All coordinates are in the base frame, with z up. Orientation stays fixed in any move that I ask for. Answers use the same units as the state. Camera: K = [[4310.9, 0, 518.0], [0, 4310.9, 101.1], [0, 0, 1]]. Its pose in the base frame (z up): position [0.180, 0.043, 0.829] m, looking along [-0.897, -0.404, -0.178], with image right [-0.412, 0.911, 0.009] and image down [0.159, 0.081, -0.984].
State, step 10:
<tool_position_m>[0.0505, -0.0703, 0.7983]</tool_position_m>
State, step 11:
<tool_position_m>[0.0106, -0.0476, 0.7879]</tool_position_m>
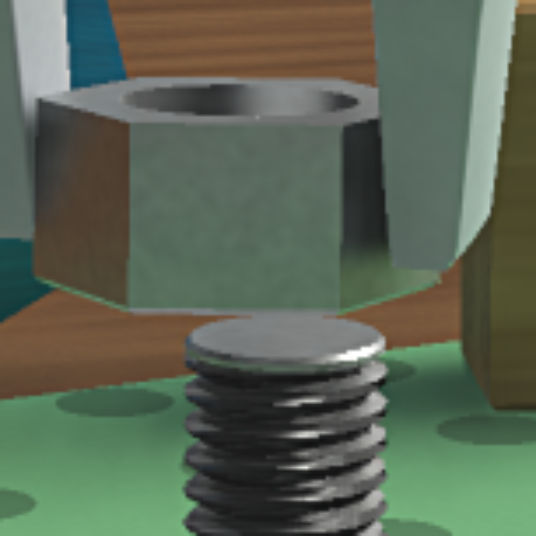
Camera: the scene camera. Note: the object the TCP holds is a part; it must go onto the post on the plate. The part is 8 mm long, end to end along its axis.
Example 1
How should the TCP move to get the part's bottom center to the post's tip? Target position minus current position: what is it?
[-0.0080, -0.0016, -0.0043]
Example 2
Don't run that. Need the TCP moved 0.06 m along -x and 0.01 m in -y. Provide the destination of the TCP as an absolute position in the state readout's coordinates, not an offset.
[-0.0494, -0.0576, 0.7879]
